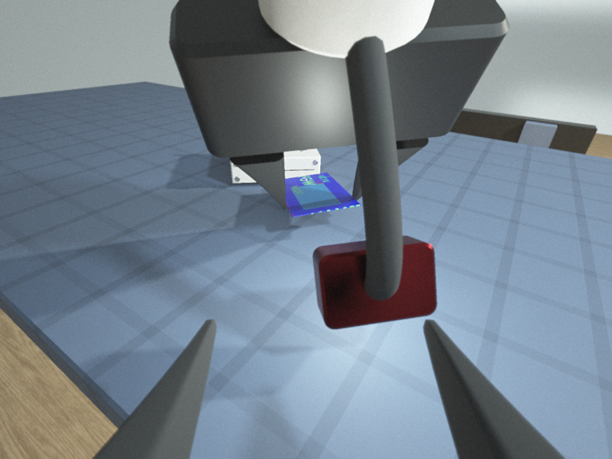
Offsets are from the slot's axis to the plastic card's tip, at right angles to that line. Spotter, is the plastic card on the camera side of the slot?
No

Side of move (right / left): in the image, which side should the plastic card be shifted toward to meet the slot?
Left

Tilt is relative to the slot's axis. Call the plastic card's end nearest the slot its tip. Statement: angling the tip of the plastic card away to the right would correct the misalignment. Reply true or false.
true

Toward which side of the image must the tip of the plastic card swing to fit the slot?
Right

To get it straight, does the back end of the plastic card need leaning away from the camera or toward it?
Away from the camera

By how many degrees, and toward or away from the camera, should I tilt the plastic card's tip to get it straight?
3 degrees, toward the camera.

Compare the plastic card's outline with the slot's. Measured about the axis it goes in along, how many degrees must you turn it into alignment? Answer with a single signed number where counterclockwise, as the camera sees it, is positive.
-5 degrees
